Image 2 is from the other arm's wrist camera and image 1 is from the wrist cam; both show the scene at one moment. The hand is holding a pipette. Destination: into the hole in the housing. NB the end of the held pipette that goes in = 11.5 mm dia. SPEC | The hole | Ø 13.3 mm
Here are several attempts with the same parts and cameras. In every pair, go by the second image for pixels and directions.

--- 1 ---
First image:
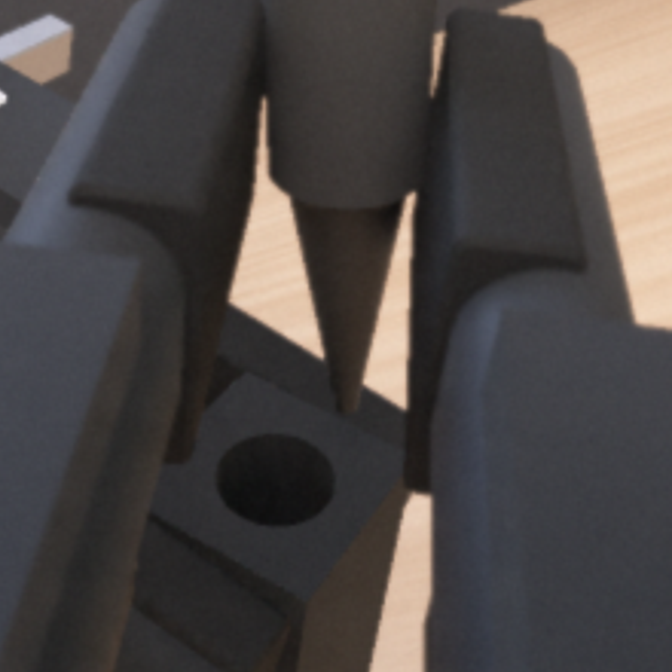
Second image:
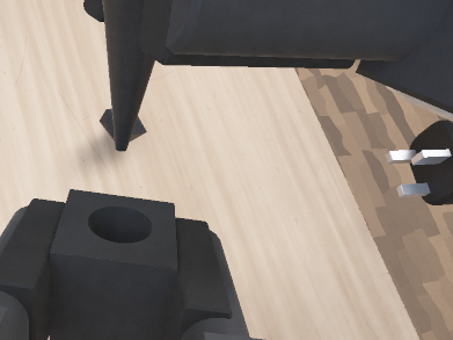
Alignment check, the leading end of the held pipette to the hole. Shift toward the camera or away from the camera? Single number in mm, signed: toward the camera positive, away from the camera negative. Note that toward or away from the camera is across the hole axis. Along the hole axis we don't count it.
6.2
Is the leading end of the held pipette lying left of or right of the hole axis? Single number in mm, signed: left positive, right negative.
1.7

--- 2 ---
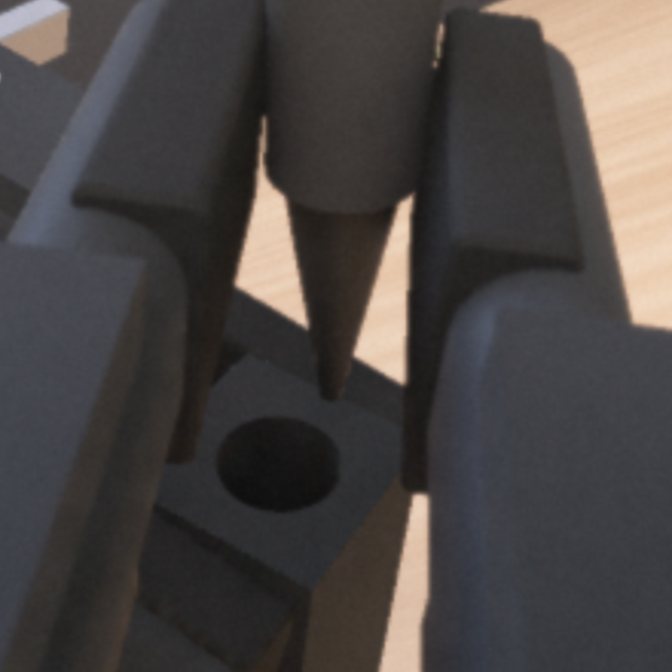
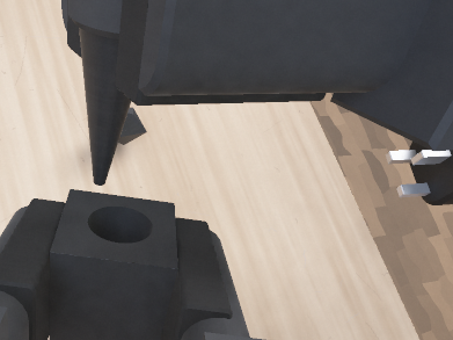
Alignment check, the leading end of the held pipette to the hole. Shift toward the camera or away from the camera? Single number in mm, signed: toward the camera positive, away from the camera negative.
2.7
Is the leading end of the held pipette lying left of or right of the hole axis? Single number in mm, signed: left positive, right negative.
5.1
